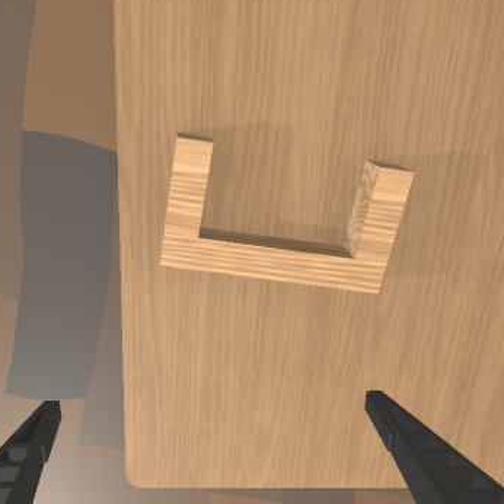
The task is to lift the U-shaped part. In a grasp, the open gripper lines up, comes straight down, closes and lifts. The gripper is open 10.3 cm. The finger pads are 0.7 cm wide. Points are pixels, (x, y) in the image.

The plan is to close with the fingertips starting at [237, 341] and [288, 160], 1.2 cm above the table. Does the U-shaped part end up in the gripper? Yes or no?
Yes
